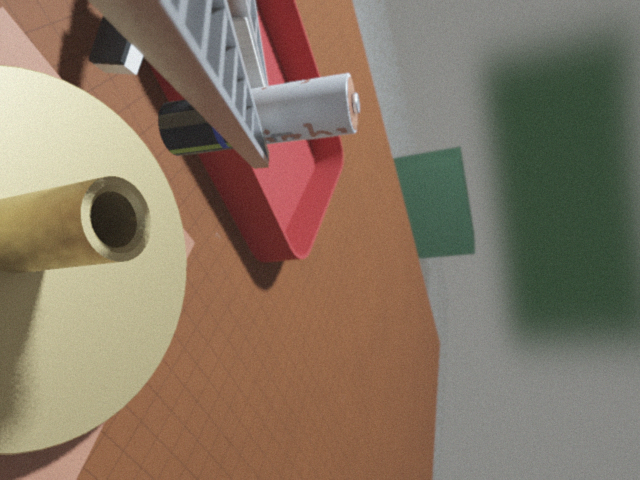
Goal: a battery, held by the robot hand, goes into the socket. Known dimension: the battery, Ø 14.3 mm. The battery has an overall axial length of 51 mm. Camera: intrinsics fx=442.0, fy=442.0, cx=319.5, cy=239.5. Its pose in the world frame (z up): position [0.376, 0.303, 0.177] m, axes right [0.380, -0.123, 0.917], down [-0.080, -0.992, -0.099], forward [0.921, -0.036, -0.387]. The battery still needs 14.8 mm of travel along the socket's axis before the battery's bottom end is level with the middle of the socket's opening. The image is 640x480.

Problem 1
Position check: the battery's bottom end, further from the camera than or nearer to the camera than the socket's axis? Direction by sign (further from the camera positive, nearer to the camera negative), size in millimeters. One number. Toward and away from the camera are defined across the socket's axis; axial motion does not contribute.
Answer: +12.7
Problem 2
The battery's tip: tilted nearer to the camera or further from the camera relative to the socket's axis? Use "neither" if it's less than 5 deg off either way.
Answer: nearer
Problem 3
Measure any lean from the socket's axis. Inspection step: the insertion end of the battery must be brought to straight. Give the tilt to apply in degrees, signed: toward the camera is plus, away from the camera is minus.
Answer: -8.3°
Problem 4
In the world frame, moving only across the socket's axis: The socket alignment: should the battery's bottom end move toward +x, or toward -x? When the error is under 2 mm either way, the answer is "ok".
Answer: -x
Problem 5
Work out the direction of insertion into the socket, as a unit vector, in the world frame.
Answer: [0.00, 0.00, -1.00]
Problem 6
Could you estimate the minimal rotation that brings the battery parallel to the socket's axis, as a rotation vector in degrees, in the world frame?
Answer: [-2, -9, 0]
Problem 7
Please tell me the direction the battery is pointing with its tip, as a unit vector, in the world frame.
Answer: [-0.16, 0.04, -0.99]
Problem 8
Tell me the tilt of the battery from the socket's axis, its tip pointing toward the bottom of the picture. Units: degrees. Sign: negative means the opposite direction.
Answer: -4.2
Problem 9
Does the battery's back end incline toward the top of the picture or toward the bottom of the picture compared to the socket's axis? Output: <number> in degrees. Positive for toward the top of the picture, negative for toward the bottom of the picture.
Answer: -4.2
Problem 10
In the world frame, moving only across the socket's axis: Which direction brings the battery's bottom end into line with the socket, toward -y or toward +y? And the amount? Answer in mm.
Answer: -y, 22.5 mm
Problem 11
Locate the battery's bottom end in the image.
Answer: [172, 129]
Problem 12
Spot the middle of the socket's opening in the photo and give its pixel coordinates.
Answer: [119, 218]
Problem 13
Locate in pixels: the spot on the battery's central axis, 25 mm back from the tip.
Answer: [258, 117]
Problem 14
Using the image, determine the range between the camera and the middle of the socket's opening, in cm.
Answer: 13.1 cm
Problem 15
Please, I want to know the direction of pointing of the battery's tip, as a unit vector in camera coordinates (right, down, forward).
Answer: [-0.97, 0.07, 0.24]
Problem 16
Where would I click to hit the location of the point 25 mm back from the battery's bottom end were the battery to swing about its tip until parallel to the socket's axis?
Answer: [250, 110]
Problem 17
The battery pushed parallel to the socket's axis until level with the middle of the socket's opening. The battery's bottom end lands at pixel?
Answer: [131, 139]
